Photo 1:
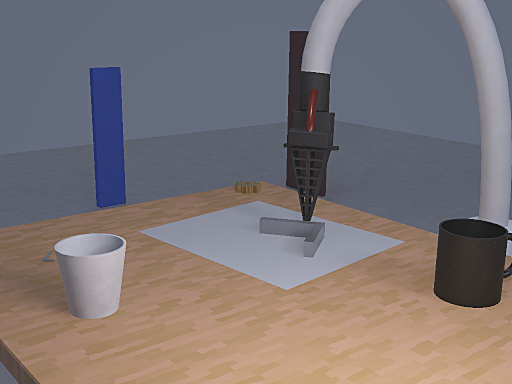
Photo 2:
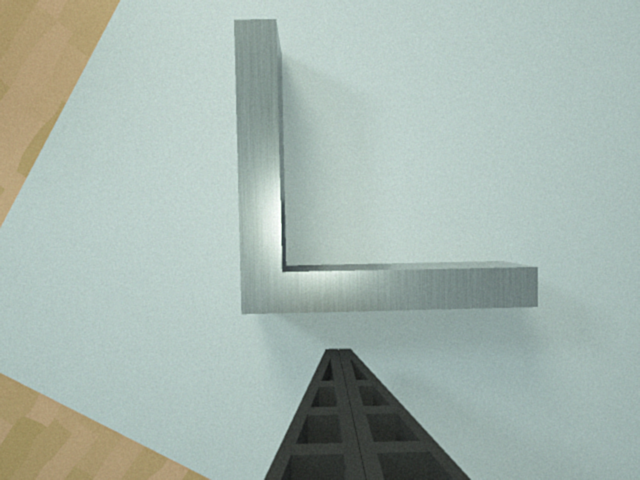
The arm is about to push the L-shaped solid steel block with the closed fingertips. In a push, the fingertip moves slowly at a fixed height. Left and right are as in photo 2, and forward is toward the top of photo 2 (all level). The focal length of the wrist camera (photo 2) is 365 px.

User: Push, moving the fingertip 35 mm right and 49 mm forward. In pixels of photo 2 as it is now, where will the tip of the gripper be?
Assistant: (428, 242)

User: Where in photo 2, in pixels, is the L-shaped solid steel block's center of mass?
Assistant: (329, 226)

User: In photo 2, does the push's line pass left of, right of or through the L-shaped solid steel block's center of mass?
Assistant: Right of it

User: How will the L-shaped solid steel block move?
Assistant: It slides, and turns counterclockwise by about 25° (seen from above).
